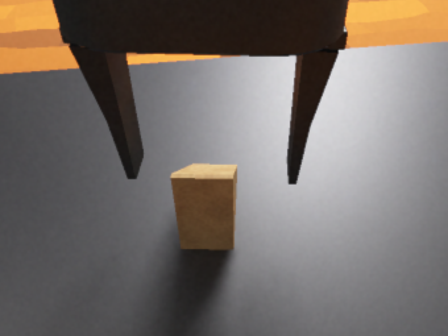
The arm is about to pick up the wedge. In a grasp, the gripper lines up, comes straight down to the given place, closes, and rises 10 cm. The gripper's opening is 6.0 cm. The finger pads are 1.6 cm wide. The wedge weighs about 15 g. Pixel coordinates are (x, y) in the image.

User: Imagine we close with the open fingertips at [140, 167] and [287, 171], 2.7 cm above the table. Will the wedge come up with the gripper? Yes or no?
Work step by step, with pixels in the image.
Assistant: Way in: clear.
The fingers overlap it by 0.6 cm from their tips.
Width at the pads: 2.1 cm
Once gripped, the pads press on it head-on.
Weight: about 15 g
Center of mass: [209, 195], 0.2 cm horizontally from the middle of where it's gripped
The pads can hold that.
Answer: Yes
